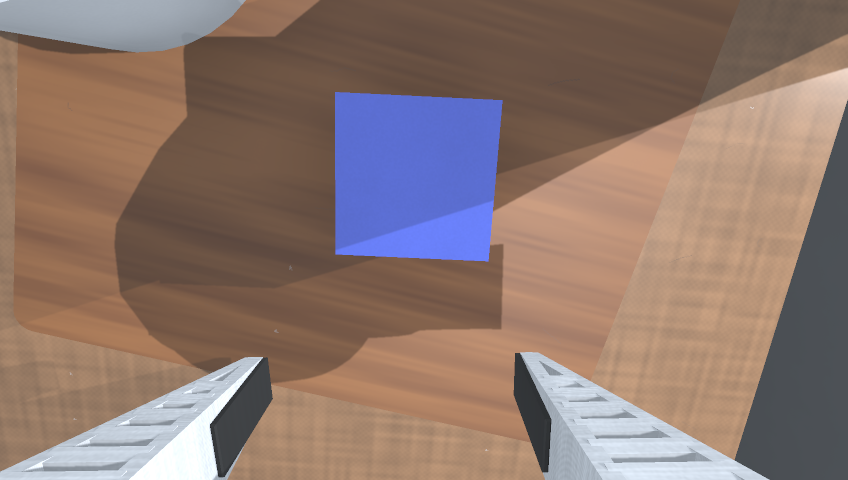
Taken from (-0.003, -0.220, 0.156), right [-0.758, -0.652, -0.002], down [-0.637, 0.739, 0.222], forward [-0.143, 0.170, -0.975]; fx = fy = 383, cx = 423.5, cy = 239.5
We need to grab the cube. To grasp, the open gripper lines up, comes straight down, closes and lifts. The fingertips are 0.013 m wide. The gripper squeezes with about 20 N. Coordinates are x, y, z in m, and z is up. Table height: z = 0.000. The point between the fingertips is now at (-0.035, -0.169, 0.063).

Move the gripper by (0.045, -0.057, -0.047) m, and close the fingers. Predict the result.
It's held firmly, and lifts cleanly.

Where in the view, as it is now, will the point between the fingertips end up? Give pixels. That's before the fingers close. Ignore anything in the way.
(407, 114)

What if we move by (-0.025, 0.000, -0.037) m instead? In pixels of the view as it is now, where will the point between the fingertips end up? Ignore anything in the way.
(451, 358)

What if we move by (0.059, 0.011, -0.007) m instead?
(202, 261)
